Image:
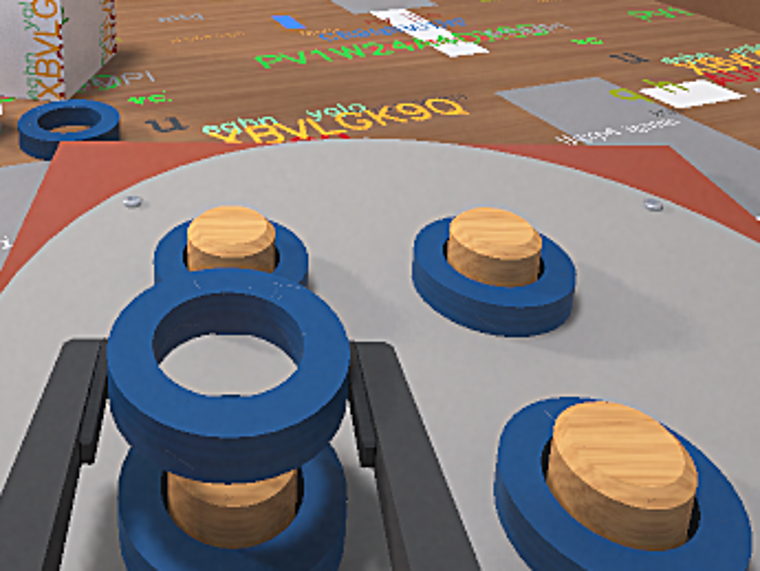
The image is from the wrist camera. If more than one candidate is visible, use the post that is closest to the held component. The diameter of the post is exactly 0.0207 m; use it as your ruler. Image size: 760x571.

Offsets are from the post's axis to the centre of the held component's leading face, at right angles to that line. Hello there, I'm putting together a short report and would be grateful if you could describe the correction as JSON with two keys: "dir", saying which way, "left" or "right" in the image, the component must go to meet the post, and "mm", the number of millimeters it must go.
{"dir": "right", "mm": 0.9}
